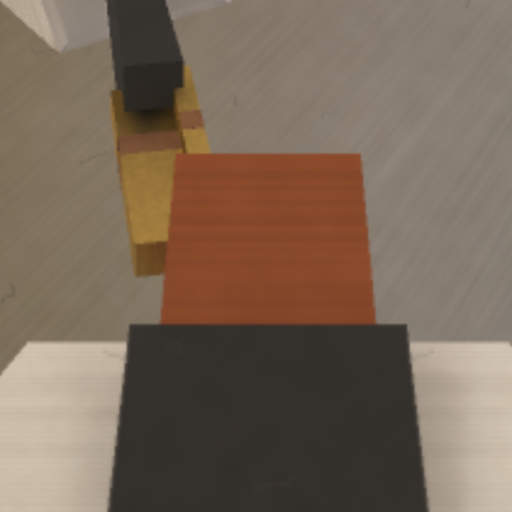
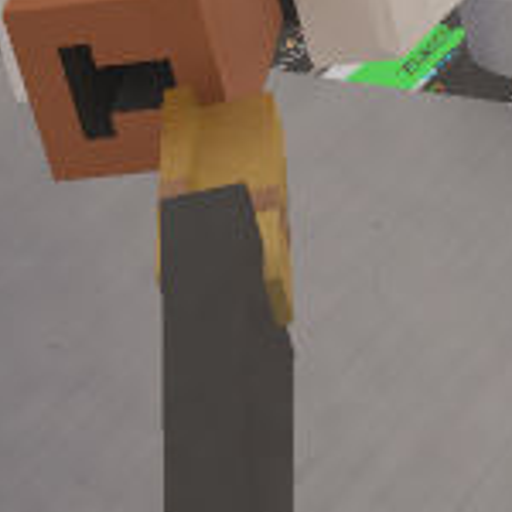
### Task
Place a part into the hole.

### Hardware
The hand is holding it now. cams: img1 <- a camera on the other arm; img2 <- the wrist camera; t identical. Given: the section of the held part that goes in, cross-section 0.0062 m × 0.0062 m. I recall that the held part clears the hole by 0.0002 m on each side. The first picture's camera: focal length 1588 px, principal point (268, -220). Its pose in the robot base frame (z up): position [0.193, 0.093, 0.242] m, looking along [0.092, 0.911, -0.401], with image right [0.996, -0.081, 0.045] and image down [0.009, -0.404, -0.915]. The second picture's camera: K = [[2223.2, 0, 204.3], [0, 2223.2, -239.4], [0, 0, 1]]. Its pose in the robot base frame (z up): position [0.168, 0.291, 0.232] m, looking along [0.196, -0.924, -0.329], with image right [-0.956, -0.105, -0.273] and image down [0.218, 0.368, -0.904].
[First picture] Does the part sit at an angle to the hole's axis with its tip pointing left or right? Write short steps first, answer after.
Tip at (179, 256)
30 mm back along its center line: (136, 27)
If it were straight, that would be at (198, 26)
The difference has a component of 61.5 px left
At about 11.81 px/mm, that's 61.5 / 11.81 = 5.2 mm
Its tail end leans asin(5.2 / 30) = 10° that way, so its tip points right
=> Right
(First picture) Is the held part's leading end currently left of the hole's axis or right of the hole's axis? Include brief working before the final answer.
Tip at (179, 256), hole at (268, 230)
Gap along the axis ≈ 0.7 mm
Pushed straight in, it lands at (179, 262)
Its miss has a component of 87.4 px left
Scale that way ≈ 15.0 px/mm
Offset = 87.4 / 15.0 = 5.8 mm
=> Left
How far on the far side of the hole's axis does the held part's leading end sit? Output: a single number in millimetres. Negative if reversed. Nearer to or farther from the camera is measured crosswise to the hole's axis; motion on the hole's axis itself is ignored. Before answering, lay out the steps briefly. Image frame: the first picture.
The first picture: tip at (179, 256), hole at (268, 230)
The second picture: tip at (227, 121), hole at (123, 88)
Let g be the gap along the axis, d the offset away from the first picture's camera, and s the offset to the right in the first picture
s ≈ -5.8 mm
In the first picture it looks -1.7 mm out along the axis: 0.61 g - 0.79 d - 0.03 s = -1.7
In the second picture it looks -0.4 mm out along the axis: 0.58 g + 0.67 d + 0.47 s = -0.4
Solving: g = 0.7 mm, d = 2.9 mm
=> 2.9
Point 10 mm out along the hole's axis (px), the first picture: (268, 142)
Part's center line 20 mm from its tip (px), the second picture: (228, 329)
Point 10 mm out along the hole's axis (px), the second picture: (85, 186)
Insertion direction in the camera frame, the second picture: [0.17, -0.41, 0.89]
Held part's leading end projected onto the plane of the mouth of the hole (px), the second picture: (229, 115)
